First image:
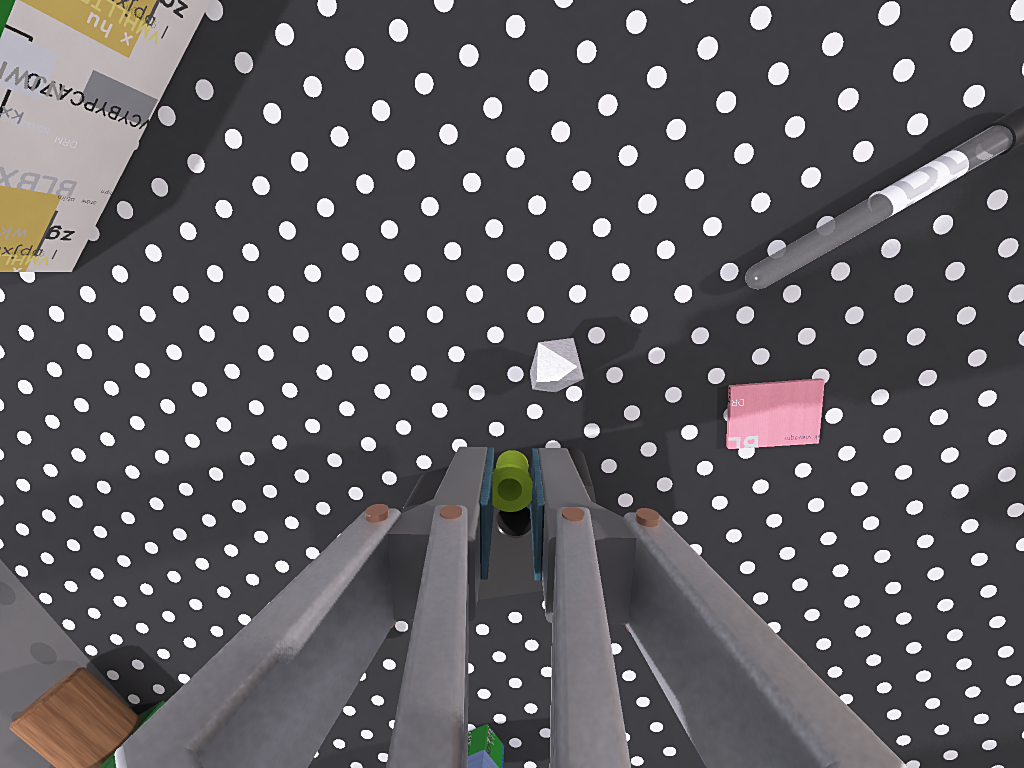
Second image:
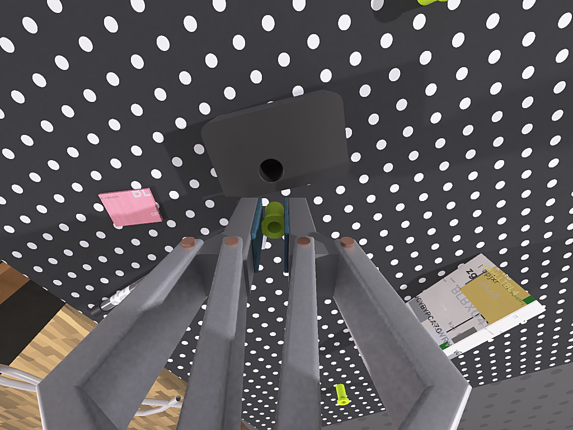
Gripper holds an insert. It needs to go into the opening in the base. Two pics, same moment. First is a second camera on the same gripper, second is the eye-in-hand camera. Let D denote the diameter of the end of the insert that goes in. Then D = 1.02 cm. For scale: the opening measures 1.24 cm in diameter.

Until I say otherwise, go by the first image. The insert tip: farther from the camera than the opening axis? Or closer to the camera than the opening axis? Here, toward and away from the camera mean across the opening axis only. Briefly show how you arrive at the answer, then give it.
The first image: tip at (512, 465), opening at (515, 520)
The second image: tip at (274, 209), opening at (271, 171)
Let g be the gap along the axis, d the offset away from the first image's camera, and s the offset to the right in the first image
s ≈ -2.6 mm
In the first image it looks -16.9 mm out along the axis: 0.54 g + 0.84 d + 0.01 s = -16.9
In the second image it looks 20.8 mm out along the axis: 0.34 g - 0.94 d - 0.01 s = 20.8
Solving: g = 2.0 mm, d = -21.4 mm
Answer: Closer
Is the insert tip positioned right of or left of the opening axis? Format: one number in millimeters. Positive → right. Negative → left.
-2.6
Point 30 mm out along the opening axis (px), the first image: (510, 583)
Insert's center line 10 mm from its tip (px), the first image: (510, 478)
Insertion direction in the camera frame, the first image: [0.05, -0.25, 0.97]
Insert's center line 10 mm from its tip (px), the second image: (274, 219)
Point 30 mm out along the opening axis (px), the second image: (270, 196)
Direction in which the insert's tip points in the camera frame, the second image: [-0.04, -0.53, 0.85]
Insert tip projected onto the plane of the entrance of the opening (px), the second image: (274, 207)
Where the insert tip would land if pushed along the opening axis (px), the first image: (512, 462)
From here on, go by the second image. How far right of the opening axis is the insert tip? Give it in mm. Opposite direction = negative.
1.9
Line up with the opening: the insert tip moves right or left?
Left
